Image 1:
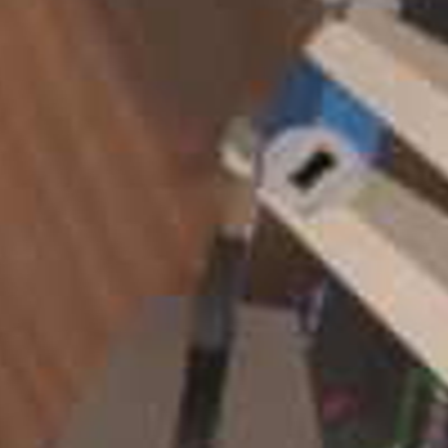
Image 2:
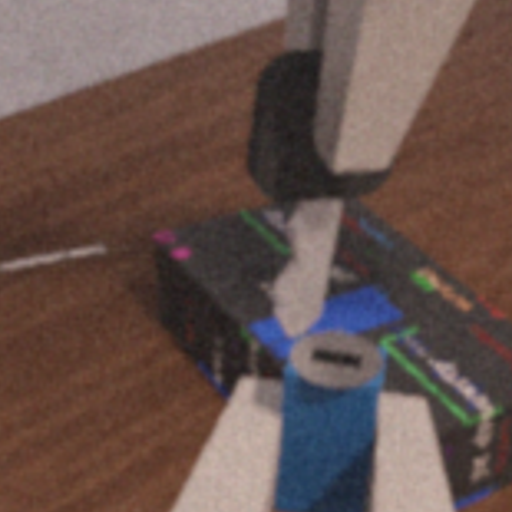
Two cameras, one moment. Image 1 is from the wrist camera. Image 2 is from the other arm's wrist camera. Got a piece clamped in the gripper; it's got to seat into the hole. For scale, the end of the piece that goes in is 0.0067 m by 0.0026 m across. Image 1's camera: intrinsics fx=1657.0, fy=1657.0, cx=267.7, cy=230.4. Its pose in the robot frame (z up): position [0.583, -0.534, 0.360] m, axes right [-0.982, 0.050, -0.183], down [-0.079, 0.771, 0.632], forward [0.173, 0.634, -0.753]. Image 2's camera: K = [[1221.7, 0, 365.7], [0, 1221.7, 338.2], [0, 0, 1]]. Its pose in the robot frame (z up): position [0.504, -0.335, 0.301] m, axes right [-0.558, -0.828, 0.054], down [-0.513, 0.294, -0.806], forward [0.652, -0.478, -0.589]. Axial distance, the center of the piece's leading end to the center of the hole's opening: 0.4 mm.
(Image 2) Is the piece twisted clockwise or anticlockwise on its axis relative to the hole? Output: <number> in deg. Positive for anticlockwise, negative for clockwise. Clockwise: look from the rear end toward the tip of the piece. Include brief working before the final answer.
Across its tip, its midline runs from (284, 331) to (298, 330)
Matched to the hole, that would run from (284, 329) to (298, 332)
So it's rolled about 31° anticlockwise
So: 31
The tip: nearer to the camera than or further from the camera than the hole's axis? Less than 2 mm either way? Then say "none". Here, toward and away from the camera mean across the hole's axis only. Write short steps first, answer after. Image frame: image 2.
Image 2: tip at (291, 330), hole at (336, 358)
Image 1: tip at (250, 185), hole at (312, 169)
Let g be the gap along the axis, d the offset away from image 2's camera, and s the offset to the right in image 2
s ≈ -6.6 mm
In image 2 it looks 3.1 mm out along the axis: 0.8 g + 0.6 d + 0.01 s = 3.1
In image 1 it looks -7.0 mm across the axis (right is positive): -0.92 d + 0.38 s = -7.0
Solving: g = 0.3 mm, d = 4.9 mm
So: further
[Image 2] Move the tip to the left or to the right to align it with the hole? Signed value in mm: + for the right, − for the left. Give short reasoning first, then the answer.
Tip at (291, 330), hole at (336, 358)
Gap along the axis ≈ 0.4 mm
Pushed straight in, it lands at (291, 333)
Its miss has a component of 47.8 px to the left
Scale that way ≈ 7.28 px/mm
Offset = 47.8 / 7.28 = 6.6 mm
So: 6.6
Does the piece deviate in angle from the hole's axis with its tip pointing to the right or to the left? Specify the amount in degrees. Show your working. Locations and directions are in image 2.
Tip at (291, 330)
20 mm back along its center line: (313, 206)
If it were straight, that would be at (301, 205)
The difference has a component of 11.8 px to the right
At about 7.75 px/mm, that's 11.8 / 7.75 = 1.5 mm
Its rear end leans asin(1.5 / 20) = 4° that way, so its tip points to the left
So: left, 4 deg
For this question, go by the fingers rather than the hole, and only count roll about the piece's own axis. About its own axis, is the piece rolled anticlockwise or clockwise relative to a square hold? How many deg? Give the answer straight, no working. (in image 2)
0 deg
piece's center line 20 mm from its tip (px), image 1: (227, 277)
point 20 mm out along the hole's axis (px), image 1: (287, 270)
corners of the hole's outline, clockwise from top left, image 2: (313, 348), (363, 356), (360, 369), (309, 361)
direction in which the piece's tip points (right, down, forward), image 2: [-0.18, 0.80, 0.58]
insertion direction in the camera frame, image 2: [-0.10, 0.81, 0.58]
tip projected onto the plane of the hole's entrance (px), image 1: (251, 183)
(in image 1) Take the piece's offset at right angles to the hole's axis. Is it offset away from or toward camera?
Away
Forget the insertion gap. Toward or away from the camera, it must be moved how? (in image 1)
Toward the camera
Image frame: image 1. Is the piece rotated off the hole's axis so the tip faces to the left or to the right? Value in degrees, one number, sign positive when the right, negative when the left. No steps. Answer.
-1
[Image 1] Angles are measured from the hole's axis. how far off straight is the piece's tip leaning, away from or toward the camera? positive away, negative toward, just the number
+4°
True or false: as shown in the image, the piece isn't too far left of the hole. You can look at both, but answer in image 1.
False
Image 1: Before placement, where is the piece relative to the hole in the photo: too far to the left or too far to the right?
It's too far to the left.
